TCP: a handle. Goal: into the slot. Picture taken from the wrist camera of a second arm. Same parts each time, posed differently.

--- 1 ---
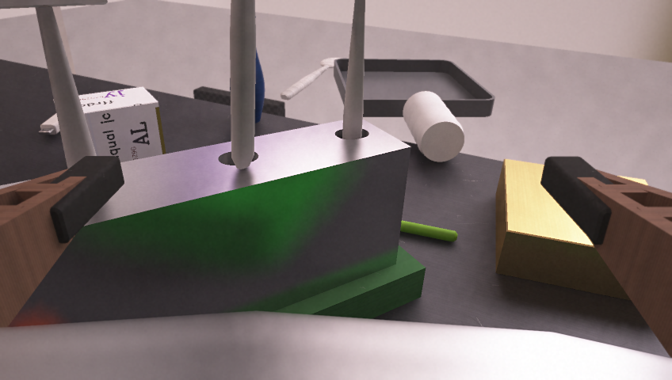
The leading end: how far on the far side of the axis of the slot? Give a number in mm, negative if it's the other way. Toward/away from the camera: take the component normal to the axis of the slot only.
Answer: -8.6
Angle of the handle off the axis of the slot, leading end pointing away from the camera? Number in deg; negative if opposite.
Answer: +4
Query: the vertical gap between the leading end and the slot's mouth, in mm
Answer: 0.8 mm

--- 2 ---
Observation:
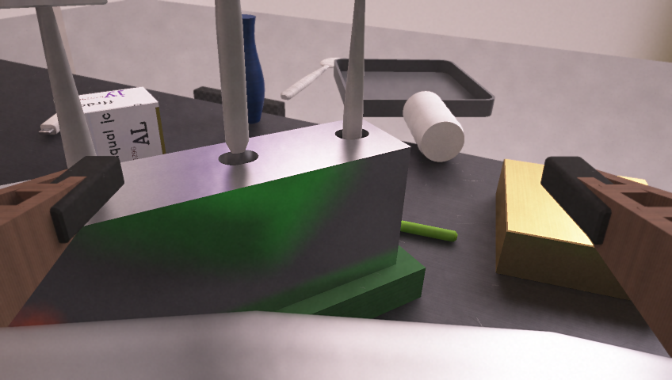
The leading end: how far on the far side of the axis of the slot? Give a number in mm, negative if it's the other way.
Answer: 0.0
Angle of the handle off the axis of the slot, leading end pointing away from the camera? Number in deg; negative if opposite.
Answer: 0
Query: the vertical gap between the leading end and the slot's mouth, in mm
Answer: 2.4 mm

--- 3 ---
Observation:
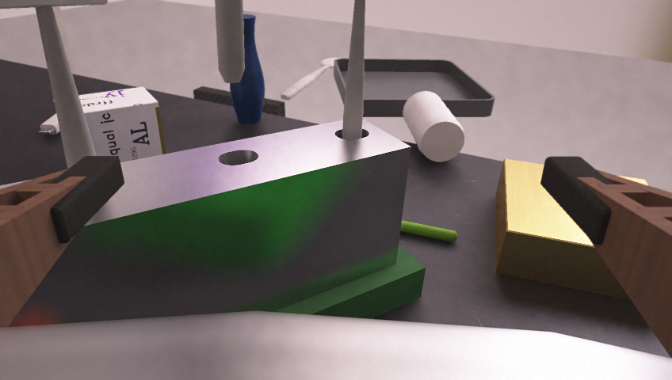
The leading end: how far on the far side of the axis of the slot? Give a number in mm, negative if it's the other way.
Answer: -3.7
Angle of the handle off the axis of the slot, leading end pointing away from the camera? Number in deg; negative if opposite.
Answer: -3
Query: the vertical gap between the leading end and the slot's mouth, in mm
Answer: 28.6 mm
